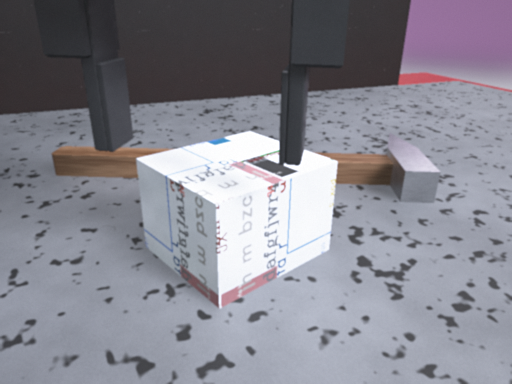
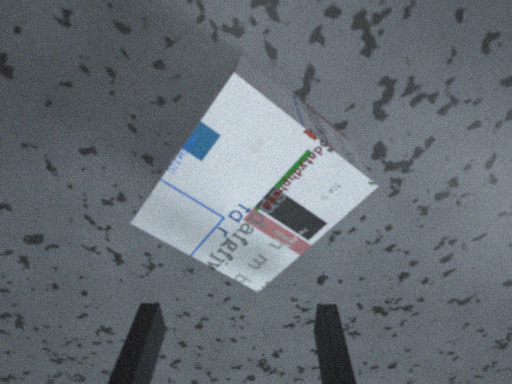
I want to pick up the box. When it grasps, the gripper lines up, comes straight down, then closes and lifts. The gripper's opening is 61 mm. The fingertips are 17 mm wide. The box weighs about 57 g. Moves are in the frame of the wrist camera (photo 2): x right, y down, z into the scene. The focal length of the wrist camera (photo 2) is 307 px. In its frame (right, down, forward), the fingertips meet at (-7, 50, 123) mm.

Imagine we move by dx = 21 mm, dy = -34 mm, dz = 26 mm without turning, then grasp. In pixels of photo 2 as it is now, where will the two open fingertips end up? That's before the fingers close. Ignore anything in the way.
(222, 225) and (348, 224)

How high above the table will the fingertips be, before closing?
27 mm

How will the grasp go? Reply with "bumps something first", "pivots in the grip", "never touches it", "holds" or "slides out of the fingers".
bumps something first

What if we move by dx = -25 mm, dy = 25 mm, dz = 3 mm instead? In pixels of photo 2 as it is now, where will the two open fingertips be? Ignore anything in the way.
(104, 375) and (252, 376)

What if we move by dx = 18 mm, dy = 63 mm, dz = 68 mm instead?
(224, 372) and (322, 373)
